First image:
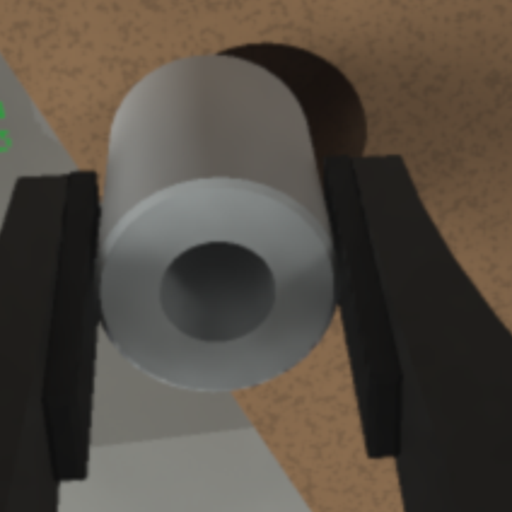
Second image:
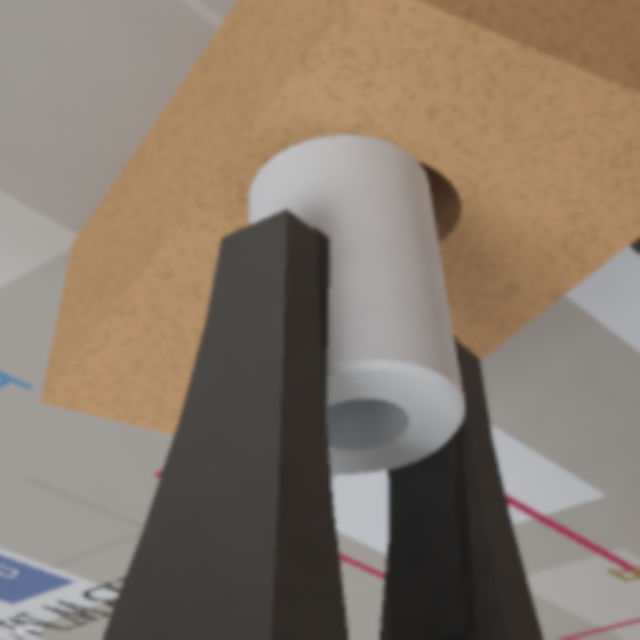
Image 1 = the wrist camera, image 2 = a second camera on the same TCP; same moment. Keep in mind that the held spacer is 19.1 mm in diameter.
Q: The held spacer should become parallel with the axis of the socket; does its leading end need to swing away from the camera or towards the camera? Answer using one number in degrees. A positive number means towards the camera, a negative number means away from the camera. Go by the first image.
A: 6
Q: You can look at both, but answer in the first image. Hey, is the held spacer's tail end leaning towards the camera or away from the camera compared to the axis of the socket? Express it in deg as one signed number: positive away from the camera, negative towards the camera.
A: -6
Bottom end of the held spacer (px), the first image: [210, 148]
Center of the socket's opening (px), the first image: [262, 137]
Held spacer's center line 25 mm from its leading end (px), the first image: [217, 281]
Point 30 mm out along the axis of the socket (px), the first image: [287, 332]
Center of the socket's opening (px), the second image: [368, 210]
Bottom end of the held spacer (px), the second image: [339, 196]
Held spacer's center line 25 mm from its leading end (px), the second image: [358, 408]
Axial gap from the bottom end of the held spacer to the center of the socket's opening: 1.1 mm
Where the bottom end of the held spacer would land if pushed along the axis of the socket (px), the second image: [339, 188]
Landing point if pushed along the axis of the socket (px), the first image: [209, 142]
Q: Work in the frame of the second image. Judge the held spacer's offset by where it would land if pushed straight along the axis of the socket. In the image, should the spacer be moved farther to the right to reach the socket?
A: Yes
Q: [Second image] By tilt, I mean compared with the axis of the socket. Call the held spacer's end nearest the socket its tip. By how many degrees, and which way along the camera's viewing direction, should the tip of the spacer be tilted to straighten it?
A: 3° toward the camera
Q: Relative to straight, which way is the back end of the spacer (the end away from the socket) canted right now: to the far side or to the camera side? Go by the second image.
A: Camera side
